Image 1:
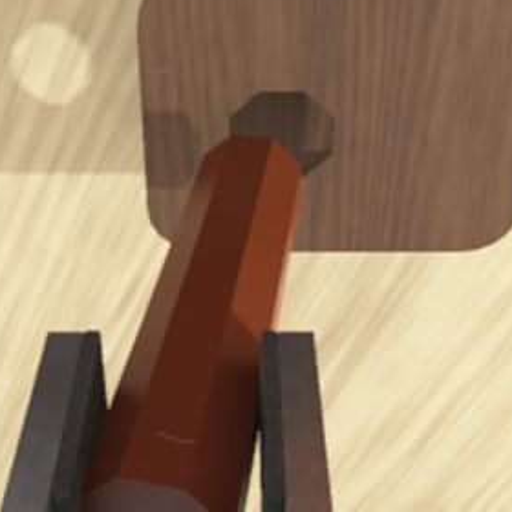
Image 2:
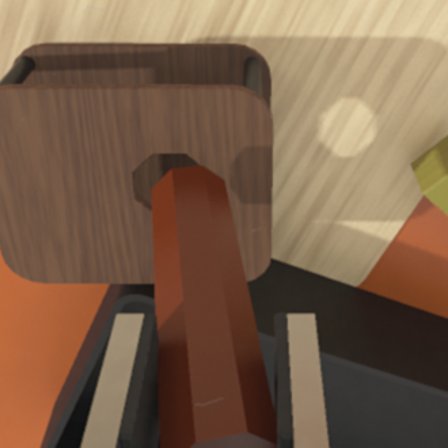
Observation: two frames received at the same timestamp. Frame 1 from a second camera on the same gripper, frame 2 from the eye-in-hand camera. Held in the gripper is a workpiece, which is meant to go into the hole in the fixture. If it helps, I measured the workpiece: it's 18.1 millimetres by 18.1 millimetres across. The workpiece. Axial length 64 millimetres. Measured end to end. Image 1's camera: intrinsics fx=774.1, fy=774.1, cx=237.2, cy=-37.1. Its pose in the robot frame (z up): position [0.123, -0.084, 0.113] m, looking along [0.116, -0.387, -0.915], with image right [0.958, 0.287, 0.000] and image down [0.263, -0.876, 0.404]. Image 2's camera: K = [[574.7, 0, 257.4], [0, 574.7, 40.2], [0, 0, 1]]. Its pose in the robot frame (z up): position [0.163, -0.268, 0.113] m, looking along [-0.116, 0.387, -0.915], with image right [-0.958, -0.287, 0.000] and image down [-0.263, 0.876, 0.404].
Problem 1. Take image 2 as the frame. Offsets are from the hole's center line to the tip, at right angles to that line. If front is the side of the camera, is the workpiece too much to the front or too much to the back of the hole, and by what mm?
Too much to the front, 4.1 mm.
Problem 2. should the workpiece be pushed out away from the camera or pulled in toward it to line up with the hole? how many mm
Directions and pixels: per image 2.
pushed out away from the camera, 4.1 mm
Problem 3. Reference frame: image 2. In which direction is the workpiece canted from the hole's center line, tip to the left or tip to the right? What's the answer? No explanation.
left
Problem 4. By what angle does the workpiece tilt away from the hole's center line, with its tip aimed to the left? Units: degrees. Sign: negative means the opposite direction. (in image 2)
11
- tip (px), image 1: (252, 176)
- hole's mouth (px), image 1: (280, 136)
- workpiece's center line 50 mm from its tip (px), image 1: (184, 424)
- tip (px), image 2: (189, 196)
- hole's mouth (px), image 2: (172, 186)
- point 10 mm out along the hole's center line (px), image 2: (166, 211)
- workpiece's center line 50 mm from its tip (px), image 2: (212, 388)
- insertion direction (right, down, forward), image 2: [0.00, -0.40, 0.91]
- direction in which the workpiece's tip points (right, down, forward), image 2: [-0.19, -0.42, 0.89]
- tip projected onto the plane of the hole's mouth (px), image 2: (192, 176)
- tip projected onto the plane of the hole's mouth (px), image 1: (251, 149)
